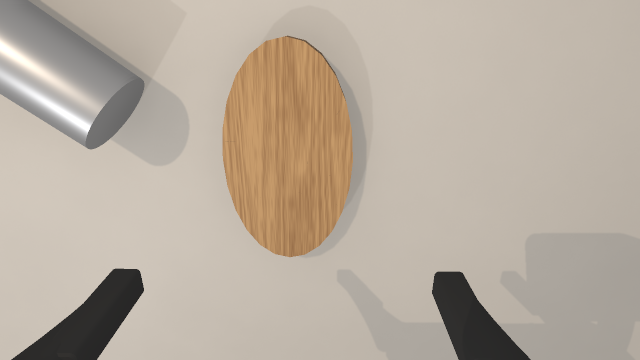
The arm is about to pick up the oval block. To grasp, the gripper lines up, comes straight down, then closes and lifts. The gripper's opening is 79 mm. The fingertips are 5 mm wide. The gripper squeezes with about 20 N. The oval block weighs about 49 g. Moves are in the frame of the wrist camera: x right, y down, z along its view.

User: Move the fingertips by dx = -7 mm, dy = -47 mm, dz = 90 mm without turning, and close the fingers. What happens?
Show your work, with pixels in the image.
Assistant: Open fingertips: (211, 141) and (365, 142)
Their height above the table: 6 mm
Way in: clear.
The fingers overlap it by 8 mm from their tips.
Width at the pads: 64 mm
Once gripped, the pads press on it about 5° from head-on.
Weight: about 49 g
Center of mass: (289, 155), 7 mm horizontally from the middle of where it's gripped
The pads can hold that.
Answer: It's held firmly, and lifts cleanly.
